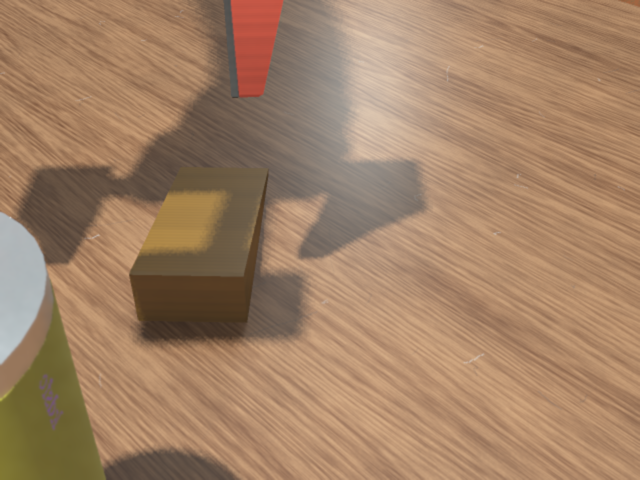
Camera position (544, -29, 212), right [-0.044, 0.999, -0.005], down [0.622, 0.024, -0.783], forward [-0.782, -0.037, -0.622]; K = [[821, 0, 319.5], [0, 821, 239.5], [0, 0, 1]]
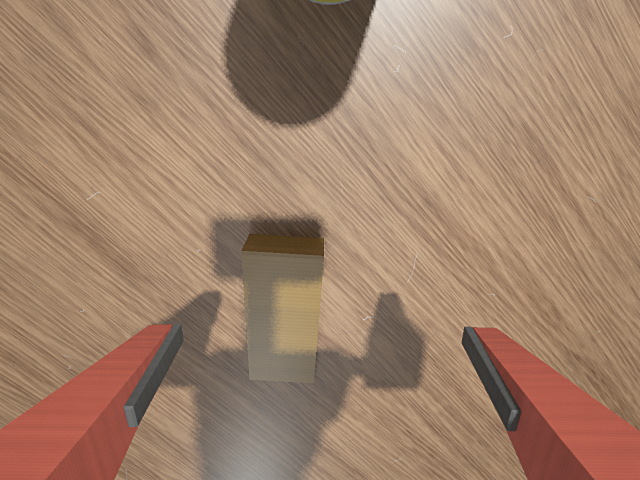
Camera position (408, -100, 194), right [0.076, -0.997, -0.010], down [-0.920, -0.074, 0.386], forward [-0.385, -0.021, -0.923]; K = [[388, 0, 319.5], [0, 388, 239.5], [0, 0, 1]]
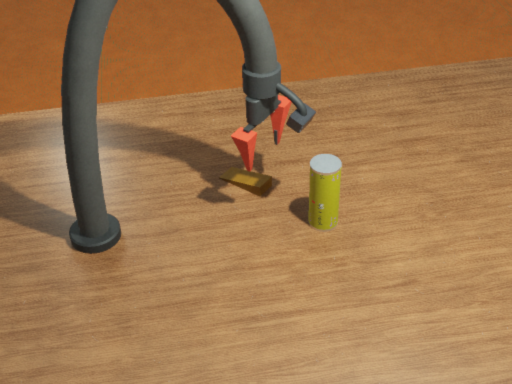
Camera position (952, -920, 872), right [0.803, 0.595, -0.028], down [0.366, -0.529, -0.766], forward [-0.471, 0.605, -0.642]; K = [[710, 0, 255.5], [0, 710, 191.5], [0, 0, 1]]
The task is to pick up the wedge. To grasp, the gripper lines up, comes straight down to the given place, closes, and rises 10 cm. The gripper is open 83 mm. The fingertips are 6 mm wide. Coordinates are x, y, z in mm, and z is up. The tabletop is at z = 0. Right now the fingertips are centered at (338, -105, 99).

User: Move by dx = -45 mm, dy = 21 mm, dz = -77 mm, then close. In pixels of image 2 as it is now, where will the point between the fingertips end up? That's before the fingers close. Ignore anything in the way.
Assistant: (275, 311)

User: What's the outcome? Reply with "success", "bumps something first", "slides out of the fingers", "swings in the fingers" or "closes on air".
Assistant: closes on air
